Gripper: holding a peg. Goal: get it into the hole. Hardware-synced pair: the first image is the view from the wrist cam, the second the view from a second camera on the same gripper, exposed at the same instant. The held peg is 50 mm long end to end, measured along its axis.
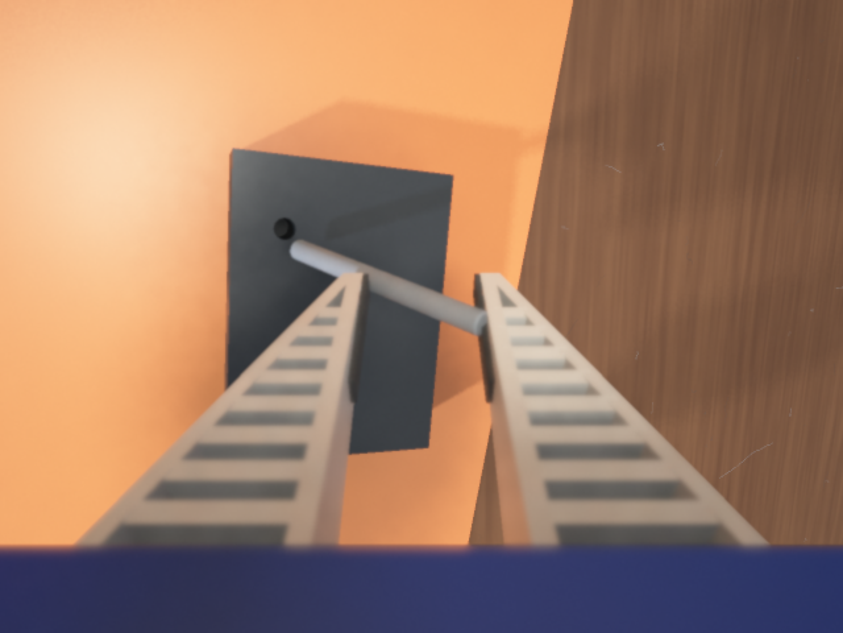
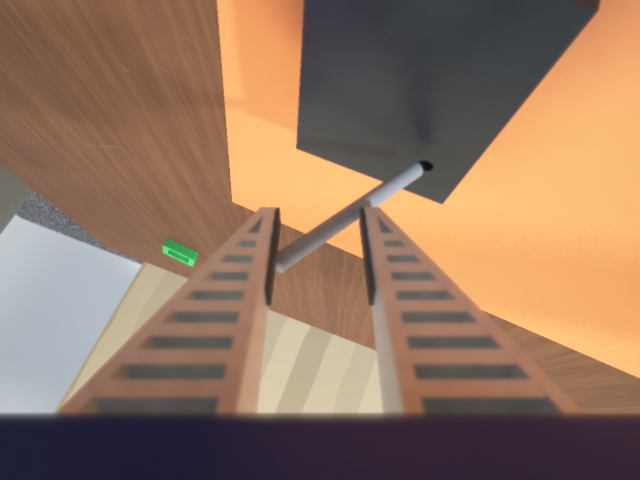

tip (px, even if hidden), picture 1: (297, 249)
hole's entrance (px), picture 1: (284, 228)
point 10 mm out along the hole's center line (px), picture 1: (291, 231)
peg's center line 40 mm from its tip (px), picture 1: (437, 305)
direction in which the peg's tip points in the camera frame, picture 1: [-0.74, -0.32, 0.59]
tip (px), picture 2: (417, 168)
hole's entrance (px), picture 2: (425, 165)
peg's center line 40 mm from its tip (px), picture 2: (307, 243)
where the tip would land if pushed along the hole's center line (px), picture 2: (421, 155)
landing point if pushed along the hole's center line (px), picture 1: (294, 247)
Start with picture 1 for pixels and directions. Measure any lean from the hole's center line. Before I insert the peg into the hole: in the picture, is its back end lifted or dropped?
Dropped
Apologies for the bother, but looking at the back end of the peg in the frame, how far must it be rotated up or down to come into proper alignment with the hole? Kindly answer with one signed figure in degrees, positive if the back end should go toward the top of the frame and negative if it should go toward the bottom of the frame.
+11.0°
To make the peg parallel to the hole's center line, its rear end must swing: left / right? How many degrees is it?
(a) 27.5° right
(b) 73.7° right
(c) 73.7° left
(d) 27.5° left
d
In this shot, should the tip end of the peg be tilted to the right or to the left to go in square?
It should be tilted to the right.
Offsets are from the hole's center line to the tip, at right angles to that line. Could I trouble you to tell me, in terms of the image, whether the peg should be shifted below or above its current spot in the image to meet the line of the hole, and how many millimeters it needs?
Above, 4.2 mm
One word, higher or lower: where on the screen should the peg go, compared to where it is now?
higher
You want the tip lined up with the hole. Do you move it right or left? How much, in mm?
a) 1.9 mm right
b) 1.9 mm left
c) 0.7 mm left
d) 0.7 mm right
b
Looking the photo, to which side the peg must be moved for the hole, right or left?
Left
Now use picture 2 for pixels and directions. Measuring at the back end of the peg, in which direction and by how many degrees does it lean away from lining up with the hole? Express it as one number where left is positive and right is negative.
+27.1°
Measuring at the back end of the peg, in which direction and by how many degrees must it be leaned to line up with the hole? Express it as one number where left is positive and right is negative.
-27.1°
